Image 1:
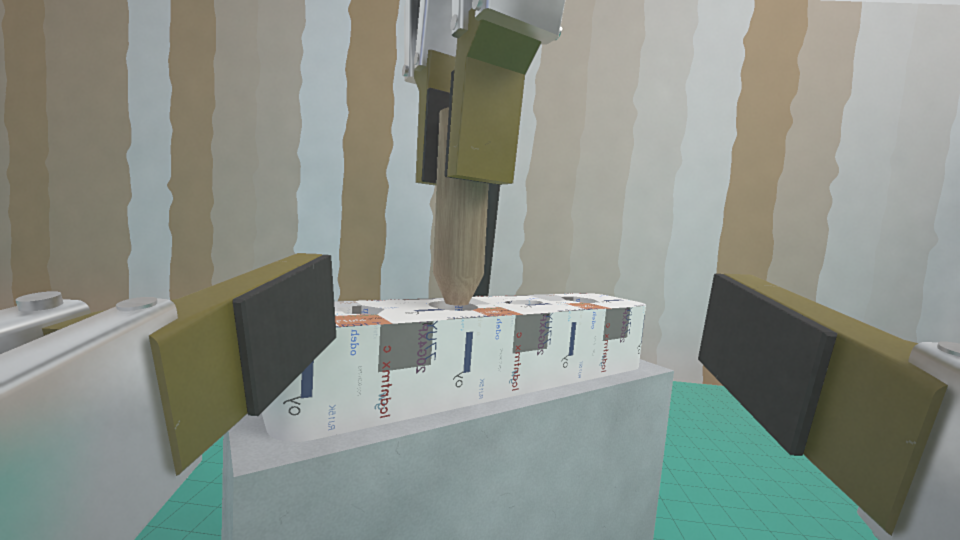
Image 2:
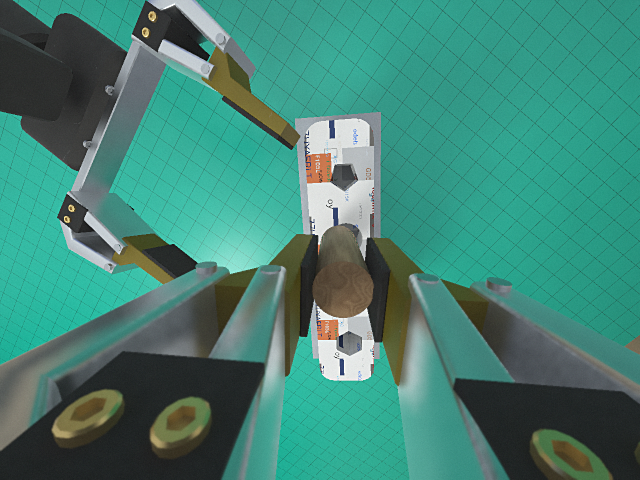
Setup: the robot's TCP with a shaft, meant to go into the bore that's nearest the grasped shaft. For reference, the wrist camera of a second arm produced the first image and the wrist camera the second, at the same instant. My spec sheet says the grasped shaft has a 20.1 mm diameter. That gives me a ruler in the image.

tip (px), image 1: (456, 303)
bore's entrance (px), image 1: (453, 305)
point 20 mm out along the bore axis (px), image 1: (456, 257)
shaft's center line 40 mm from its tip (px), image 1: (461, 201)
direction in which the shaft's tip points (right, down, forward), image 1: [-0.05, 1.00, 0.08]
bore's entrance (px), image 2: (345, 239)
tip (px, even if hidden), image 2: (337, 237)
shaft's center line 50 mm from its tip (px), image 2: (340, 266)
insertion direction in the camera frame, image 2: [0.07, -0.26, 0.96]
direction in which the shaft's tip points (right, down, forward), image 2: [0.05, -0.24, 0.97]
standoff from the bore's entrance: 1.9 mm
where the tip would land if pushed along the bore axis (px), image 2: (337, 237)
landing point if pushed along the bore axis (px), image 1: (456, 308)
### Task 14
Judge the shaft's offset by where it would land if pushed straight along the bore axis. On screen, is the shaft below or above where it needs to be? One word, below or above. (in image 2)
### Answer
above
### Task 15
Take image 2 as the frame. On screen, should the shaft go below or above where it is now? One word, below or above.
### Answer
below
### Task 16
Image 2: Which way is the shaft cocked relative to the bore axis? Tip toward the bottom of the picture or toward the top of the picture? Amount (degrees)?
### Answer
down, 1°
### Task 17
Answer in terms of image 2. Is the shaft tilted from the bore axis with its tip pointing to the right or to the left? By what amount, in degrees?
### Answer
left, 1°
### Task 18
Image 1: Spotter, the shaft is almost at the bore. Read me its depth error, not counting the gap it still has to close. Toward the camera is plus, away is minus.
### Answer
+5.1 mm
